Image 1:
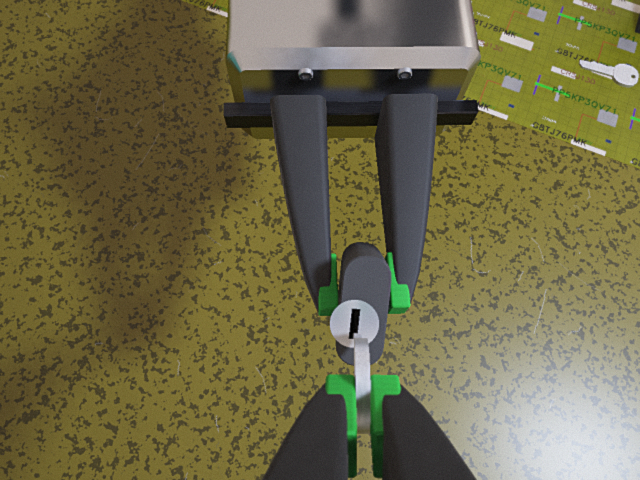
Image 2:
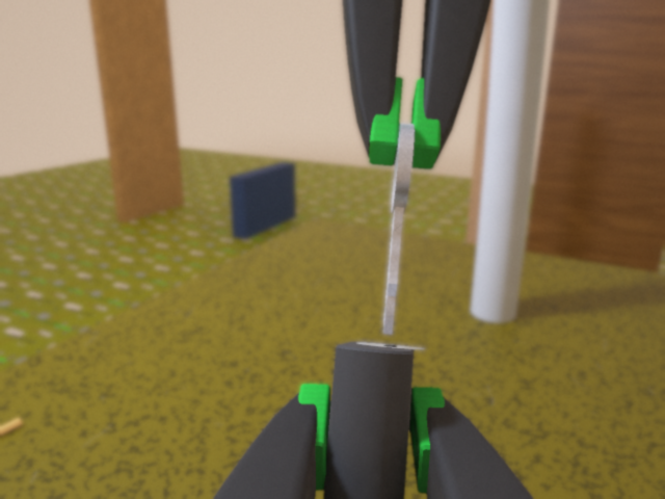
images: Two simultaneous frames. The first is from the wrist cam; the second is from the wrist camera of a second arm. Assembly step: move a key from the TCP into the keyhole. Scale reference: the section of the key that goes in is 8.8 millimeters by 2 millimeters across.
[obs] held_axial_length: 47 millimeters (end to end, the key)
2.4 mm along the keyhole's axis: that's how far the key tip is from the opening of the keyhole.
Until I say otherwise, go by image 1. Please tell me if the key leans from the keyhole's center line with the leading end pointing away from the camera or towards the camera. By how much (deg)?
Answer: 2.0 degrees away

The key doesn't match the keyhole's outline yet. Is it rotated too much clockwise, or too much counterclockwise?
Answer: It's rotated too much counterclockwise.

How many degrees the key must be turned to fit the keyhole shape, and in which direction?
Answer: 6.2° clockwise

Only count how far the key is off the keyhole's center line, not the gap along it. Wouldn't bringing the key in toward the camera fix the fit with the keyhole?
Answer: Yes

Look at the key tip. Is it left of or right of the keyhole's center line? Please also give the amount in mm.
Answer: 0.2 mm right

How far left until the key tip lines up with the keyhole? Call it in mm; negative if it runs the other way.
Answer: 0.2
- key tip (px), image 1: [357, 337]
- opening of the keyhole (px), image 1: [354, 323]
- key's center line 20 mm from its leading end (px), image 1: [359, 359]
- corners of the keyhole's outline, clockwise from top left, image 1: [351, 308], [360, 309], [357, 339], [348, 338]
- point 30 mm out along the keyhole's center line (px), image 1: [359, 359]
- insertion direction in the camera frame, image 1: [0.01, -0.12, 0.99]
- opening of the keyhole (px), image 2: [390, 346]
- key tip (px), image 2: [387, 334]
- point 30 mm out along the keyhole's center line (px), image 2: [400, 209]
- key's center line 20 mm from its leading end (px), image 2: [395, 244]
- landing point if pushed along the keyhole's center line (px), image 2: [386, 345]
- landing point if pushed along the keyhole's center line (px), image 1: [356, 335]

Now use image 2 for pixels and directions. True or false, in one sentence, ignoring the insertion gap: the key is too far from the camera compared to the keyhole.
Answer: True, it is too far from the camera.

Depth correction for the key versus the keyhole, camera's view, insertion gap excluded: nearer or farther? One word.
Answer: nearer
